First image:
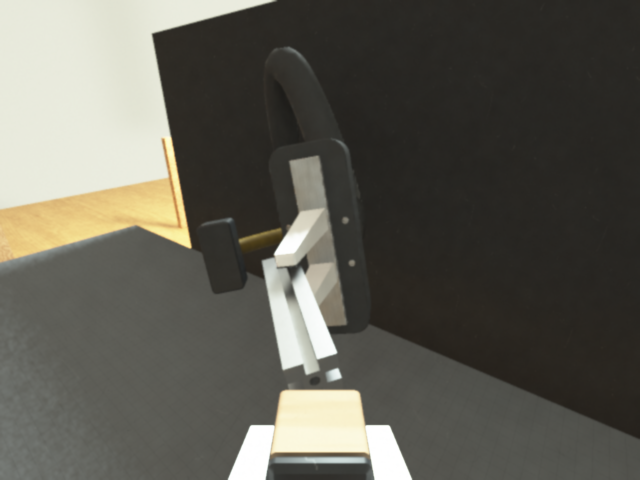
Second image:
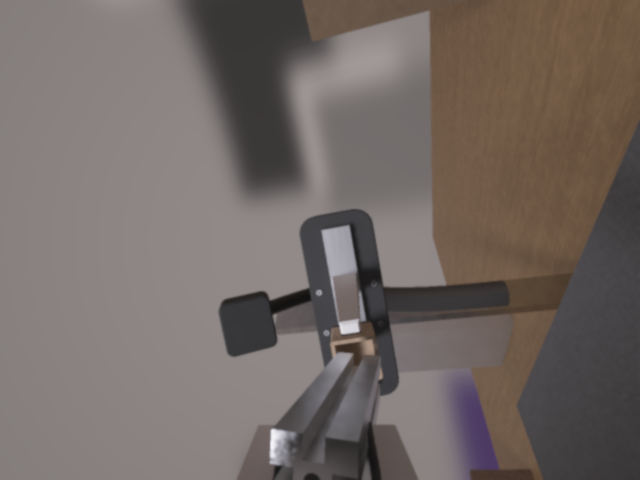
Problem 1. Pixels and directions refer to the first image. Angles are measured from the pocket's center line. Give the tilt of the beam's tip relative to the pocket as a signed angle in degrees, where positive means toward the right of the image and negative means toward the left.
+14.0°

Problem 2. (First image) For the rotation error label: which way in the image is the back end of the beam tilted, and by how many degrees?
Left, 14.0°

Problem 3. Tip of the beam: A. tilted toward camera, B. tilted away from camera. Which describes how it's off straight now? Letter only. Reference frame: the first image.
B

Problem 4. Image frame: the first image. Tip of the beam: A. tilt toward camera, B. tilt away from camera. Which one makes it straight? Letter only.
A

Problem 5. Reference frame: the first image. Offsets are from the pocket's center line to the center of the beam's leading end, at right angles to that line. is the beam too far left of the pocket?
yes

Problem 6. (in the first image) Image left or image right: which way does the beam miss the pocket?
Image left

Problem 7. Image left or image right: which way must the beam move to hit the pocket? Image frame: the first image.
Image right
